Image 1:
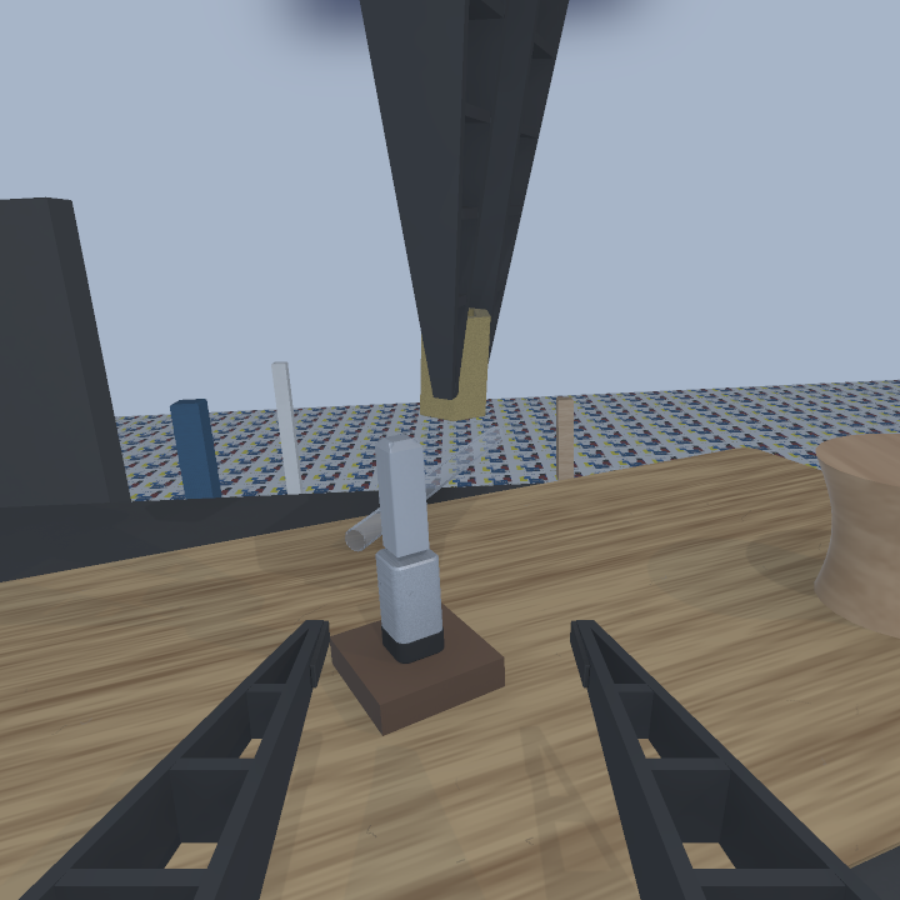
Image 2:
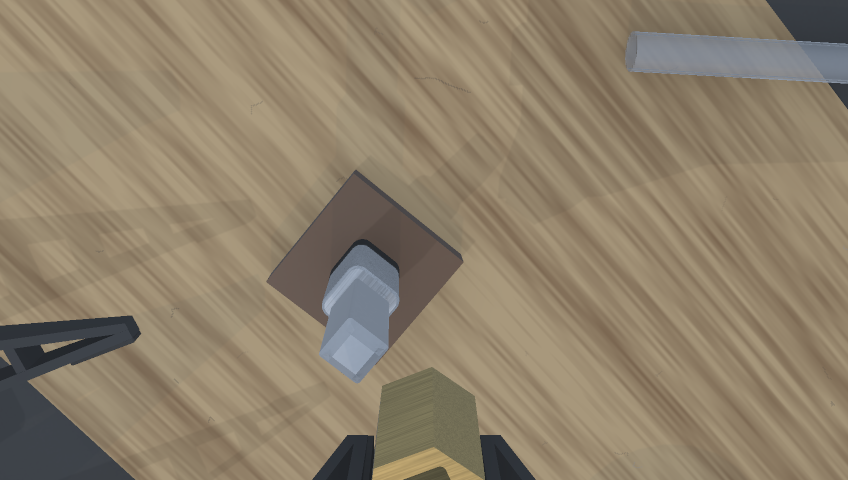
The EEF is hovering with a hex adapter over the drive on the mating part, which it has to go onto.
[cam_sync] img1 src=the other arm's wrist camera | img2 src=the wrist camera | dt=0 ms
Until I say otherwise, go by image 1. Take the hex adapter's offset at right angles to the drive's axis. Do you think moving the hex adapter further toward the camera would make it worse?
No
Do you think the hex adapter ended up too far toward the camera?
No
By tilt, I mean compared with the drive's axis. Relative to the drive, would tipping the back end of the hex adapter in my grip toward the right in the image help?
No
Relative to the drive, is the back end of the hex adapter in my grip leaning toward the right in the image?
Yes
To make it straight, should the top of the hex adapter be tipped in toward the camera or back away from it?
It should be tipped 4 degrees back away from the camera.
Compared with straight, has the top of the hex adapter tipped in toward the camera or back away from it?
It has tipped 4 degrees in toward the camera.
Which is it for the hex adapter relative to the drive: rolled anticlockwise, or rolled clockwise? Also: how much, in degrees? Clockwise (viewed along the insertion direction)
27 degrees clockwise
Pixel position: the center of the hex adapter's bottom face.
[451, 410]
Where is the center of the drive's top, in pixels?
[398, 438]
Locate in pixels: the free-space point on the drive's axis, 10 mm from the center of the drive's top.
[395, 399]
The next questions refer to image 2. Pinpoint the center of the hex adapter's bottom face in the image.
[425, 413]
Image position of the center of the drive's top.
[353, 354]
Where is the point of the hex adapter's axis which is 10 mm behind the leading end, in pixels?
[425, 444]
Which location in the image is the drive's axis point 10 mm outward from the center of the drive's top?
[350, 375]
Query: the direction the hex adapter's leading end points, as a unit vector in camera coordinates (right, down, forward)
[0.00, -0.31, 0.95]
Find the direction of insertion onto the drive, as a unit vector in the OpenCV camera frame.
[-0.04, -0.21, 0.98]
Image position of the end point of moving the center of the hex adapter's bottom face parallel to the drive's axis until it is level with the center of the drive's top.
[424, 403]
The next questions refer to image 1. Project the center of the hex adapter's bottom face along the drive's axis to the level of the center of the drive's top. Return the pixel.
[452, 426]
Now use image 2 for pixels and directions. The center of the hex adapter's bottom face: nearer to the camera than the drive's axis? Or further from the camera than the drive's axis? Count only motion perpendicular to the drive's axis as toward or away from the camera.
further
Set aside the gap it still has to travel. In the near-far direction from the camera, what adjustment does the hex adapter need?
Move it nearer the camera.
